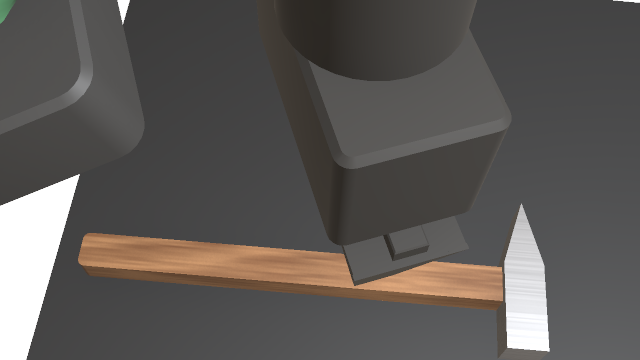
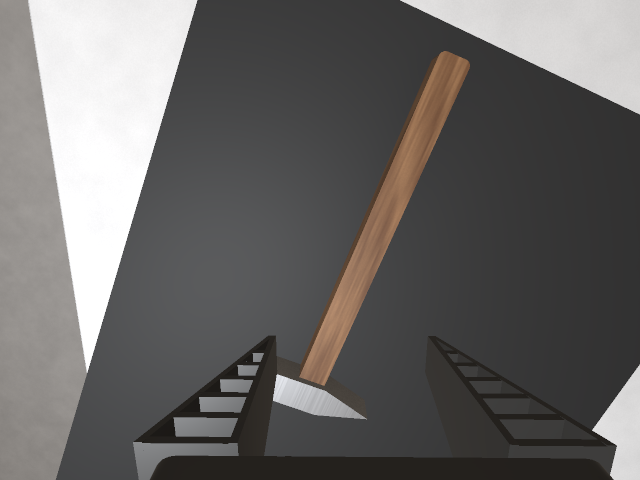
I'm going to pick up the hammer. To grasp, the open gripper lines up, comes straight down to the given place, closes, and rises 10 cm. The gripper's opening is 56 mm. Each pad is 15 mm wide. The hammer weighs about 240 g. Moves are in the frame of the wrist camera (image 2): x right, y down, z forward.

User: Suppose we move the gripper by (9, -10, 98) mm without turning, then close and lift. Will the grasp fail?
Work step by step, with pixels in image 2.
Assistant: Open fingertips: (308, 291) and (398, 291)
Their height above the table: 19 mm
Way in: clear.
Between the pads: nothing. They close 3 mm short of it.
Answer: Yes.

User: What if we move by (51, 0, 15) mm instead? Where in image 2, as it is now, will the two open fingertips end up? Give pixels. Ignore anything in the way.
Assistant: (404, 343) and (540, 343)
